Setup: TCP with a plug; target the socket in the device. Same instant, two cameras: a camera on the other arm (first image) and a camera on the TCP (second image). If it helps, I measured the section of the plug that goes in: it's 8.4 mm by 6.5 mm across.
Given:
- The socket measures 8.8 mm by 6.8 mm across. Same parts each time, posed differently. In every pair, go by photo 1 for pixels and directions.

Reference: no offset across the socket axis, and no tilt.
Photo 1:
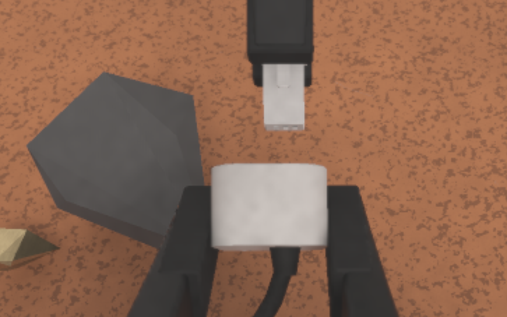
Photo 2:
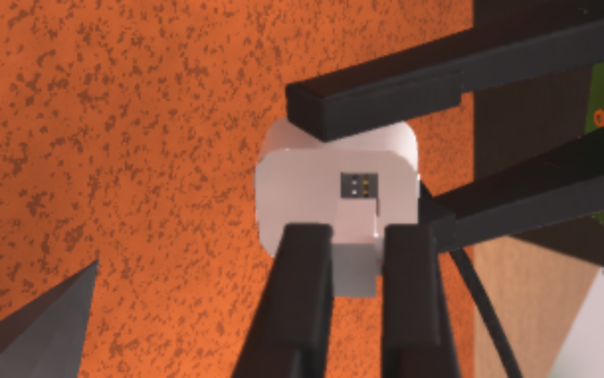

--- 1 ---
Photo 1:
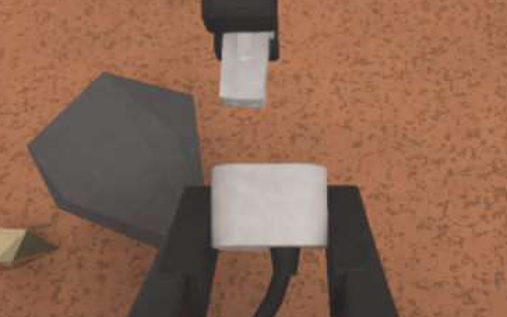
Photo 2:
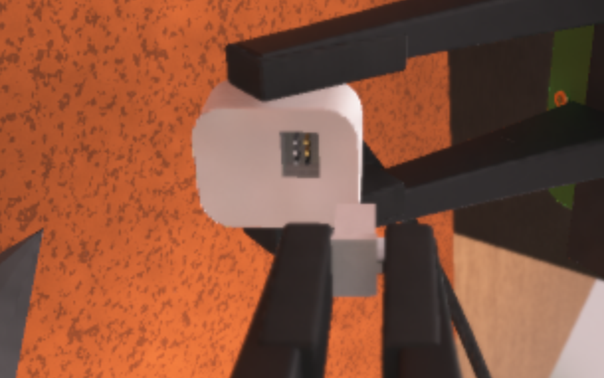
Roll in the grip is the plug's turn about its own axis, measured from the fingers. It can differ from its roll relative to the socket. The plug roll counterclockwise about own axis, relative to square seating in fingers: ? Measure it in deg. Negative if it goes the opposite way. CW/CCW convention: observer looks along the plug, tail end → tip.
0.1
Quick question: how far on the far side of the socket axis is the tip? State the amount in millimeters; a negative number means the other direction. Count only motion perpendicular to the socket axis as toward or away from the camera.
-9.9
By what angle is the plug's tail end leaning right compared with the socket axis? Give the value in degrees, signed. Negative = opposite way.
3.6
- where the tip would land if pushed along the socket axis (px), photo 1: [243, 163]

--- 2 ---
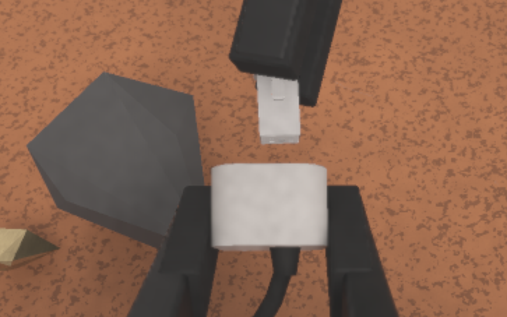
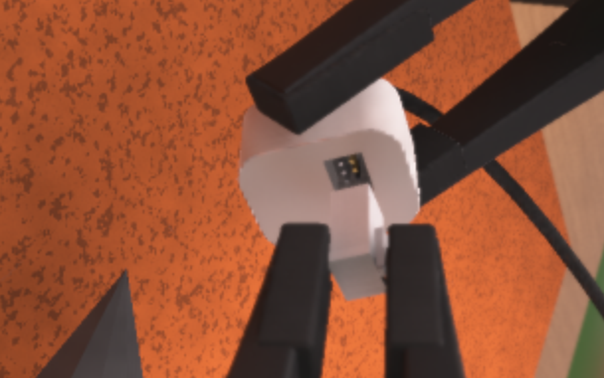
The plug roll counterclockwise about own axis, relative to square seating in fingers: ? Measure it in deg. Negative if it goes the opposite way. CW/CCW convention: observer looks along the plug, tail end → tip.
16.2
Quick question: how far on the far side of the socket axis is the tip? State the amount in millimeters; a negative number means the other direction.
-1.1
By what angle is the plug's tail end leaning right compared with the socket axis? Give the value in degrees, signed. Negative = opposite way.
-2.5
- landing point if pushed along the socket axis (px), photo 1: [280, 171]

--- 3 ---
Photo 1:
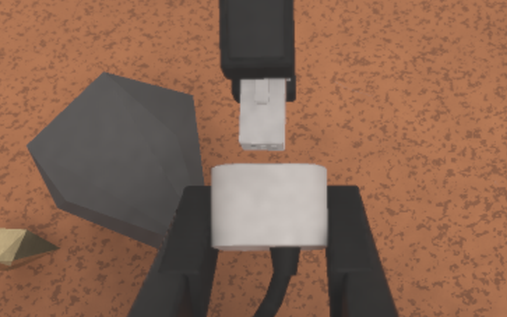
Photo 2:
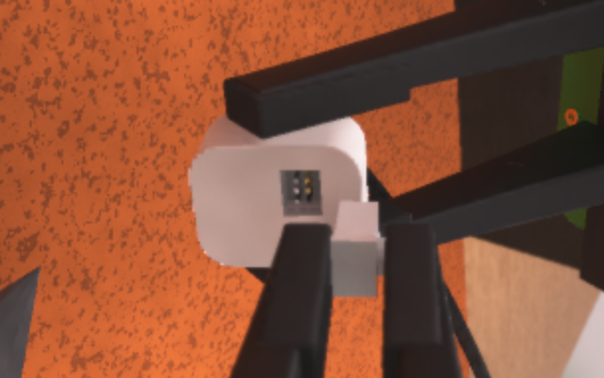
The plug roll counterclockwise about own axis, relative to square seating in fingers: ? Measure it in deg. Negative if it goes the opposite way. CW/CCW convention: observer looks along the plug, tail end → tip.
0.0
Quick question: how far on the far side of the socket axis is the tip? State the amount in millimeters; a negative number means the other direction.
-9.9
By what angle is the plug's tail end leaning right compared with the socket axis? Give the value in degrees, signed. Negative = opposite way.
1.9
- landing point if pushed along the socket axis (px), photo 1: [262, 163]

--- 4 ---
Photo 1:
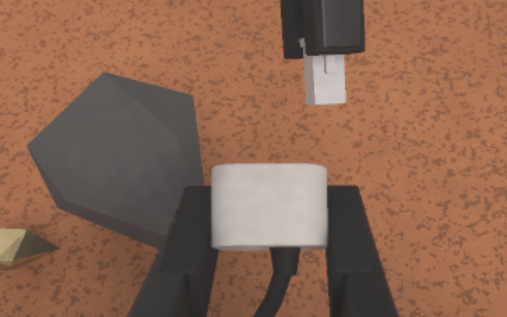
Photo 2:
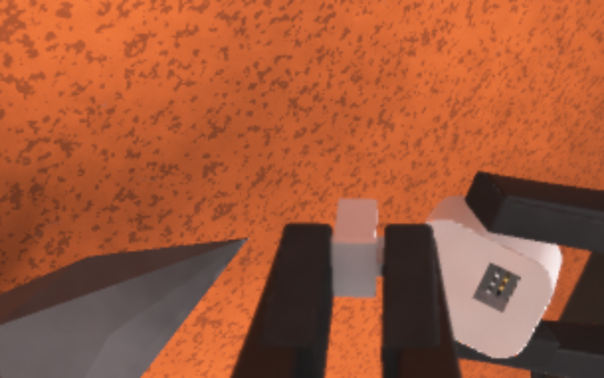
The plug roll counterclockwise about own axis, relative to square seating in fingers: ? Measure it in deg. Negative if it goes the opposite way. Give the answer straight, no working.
-1.4
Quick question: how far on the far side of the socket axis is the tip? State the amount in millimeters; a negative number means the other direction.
27.3
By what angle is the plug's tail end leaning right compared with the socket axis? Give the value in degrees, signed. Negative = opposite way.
-3.0
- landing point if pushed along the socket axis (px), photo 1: [326, 189]
